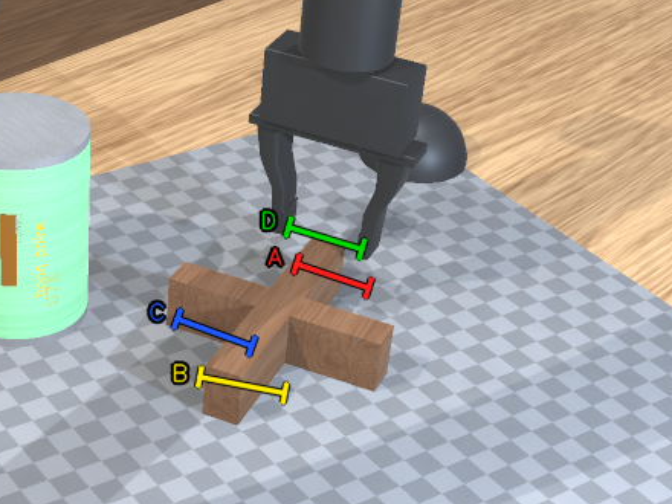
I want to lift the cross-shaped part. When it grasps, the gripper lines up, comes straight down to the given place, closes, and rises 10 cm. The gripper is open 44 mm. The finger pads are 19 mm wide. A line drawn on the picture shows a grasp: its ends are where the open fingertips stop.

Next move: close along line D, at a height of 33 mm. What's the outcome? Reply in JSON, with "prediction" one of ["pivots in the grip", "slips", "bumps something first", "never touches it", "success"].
{"prediction": "never touches it"}
